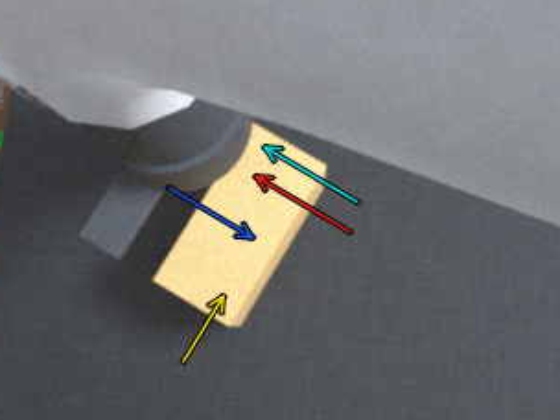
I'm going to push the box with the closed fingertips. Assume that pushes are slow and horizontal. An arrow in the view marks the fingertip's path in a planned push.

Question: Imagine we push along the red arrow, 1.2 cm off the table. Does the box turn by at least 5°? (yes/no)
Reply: yes
